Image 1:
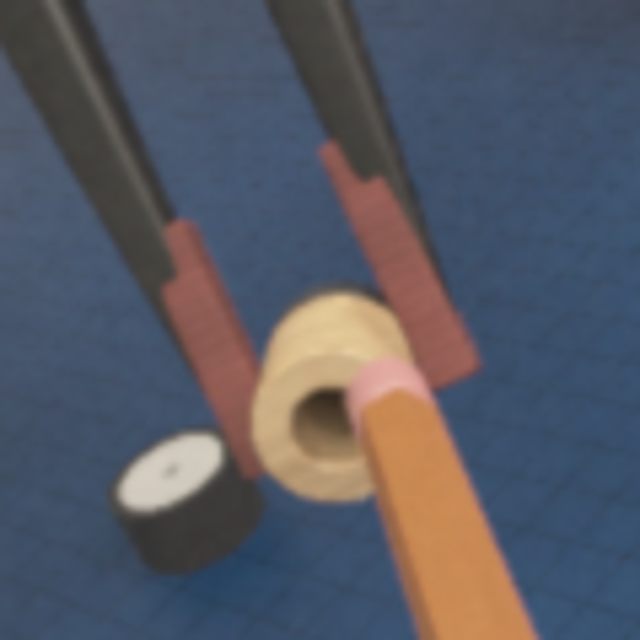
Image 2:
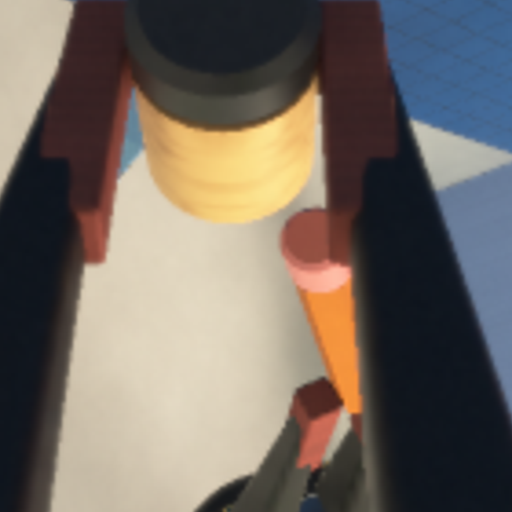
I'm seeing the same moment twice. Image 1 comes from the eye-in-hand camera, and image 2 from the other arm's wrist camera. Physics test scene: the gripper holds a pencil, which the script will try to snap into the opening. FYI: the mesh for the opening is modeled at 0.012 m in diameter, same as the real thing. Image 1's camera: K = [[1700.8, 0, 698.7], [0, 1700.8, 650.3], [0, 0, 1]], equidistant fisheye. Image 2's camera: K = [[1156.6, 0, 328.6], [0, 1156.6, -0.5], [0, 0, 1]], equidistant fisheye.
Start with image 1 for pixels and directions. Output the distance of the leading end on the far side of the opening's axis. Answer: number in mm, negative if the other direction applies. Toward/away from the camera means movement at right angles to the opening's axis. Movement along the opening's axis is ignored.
-12
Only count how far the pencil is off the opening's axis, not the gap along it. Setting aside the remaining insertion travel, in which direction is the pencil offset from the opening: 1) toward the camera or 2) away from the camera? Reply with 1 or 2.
1
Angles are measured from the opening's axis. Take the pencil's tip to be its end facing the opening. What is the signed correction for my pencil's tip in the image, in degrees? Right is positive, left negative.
9°
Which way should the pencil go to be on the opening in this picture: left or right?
left
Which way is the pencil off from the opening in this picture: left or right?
right
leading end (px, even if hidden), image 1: (385, 393)
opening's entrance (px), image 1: (333, 427)
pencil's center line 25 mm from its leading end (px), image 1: (414, 471)
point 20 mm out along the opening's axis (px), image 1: (325, 488)
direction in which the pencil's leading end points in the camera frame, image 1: [-0.29, -0.49, 0.82]
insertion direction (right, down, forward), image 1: [-0.14, -0.50, 0.85]
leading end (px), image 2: (313, 236)
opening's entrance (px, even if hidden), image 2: (230, 150)
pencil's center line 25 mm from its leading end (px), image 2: (330, 294)
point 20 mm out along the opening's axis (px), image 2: (234, 218)
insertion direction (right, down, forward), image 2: [0.04, -0.62, -0.78]
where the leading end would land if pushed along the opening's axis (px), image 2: (317, 189)
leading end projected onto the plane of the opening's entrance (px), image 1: (388, 354)
